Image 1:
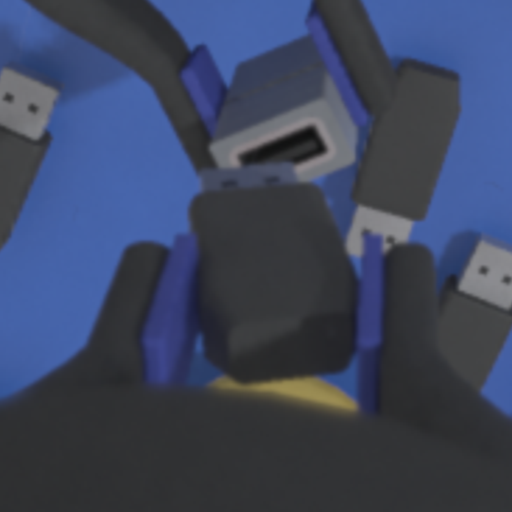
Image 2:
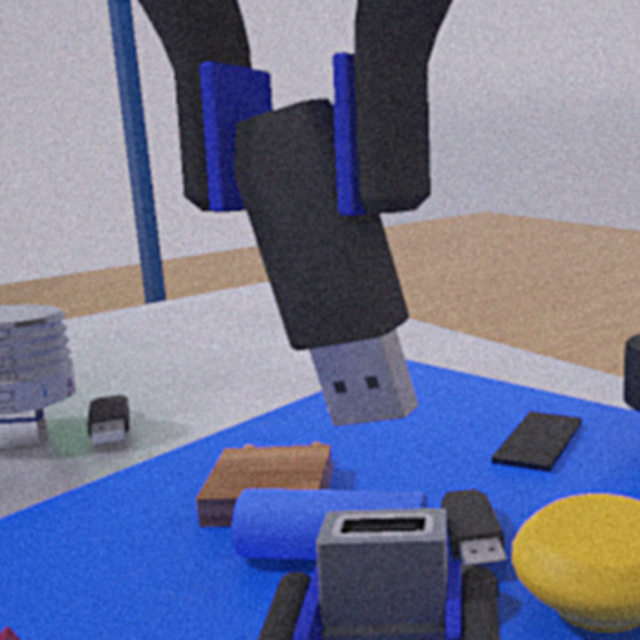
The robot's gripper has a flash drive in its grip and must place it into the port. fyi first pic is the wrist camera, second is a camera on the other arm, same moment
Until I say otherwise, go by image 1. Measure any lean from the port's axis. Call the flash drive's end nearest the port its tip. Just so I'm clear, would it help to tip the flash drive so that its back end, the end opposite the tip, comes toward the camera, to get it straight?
No

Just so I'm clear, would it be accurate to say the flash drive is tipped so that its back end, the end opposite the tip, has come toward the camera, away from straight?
Yes

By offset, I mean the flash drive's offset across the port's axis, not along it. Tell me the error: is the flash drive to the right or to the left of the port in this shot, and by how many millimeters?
To the left, 4 millimeters

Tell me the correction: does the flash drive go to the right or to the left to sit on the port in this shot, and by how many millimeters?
To the right, 4 millimeters

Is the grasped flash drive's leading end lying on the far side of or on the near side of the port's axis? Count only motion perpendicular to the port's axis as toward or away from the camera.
near side

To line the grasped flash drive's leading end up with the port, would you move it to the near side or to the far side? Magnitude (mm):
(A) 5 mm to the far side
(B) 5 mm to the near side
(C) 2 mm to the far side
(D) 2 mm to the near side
A

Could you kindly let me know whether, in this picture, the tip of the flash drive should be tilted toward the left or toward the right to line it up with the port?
The tip should be tilted toward the right.

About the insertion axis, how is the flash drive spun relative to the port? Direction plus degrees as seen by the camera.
CW 24.5°

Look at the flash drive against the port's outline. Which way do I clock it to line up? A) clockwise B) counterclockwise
B
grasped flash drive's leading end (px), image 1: (246,181)
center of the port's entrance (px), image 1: (282,153)
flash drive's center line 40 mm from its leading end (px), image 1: (287,334)
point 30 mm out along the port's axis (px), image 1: (260,268)
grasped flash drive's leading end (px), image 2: (376,417)
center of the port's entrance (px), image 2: (383,525)
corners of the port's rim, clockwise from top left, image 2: (343,518), (426,516), (425,531), (338,534)
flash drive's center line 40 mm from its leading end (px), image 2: (288,132)
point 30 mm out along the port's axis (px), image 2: (376,330)
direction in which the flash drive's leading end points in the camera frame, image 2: [0.26, 0.95, 0.19]
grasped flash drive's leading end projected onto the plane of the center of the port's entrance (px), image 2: (381,544)
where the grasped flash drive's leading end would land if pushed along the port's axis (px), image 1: (262,117)

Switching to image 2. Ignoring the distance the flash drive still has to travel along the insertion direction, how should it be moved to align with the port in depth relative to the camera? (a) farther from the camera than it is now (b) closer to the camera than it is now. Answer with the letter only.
a

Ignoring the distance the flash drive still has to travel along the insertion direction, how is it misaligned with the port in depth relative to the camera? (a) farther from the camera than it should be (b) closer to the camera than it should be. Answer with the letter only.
b
